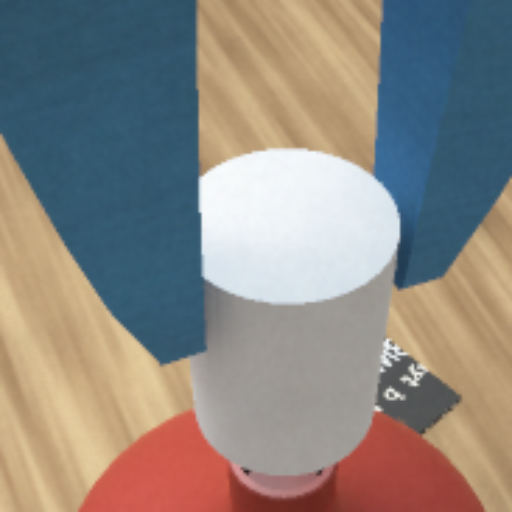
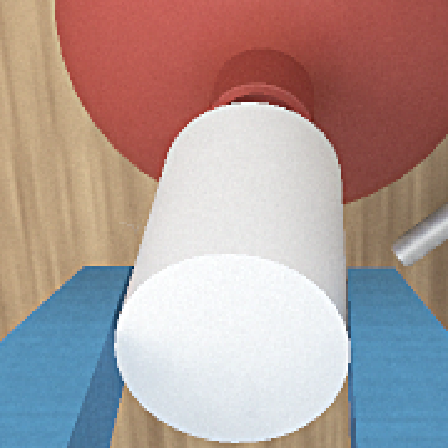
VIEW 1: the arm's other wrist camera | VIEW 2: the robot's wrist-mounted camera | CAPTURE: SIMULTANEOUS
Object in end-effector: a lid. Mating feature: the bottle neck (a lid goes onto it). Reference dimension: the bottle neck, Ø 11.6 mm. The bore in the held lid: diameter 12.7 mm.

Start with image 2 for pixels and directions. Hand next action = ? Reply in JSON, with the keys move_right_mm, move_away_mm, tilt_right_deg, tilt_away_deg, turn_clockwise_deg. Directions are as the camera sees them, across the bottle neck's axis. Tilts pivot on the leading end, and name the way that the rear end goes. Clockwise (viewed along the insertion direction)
{"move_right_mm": 0.0, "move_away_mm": -0.2, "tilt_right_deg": 0, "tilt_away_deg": 0, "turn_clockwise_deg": 0}
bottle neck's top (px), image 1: [283, 450]
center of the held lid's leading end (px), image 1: [284, 401]
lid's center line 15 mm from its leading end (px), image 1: [286, 299]
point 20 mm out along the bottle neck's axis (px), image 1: [284, 328]
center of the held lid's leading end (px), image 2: [252, 180]
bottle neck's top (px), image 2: [258, 134]
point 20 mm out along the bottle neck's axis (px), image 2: [244, 243]
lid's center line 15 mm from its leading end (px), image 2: [241, 274]
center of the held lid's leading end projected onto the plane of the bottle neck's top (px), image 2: [258, 136]
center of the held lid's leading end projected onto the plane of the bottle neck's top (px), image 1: [283, 452]
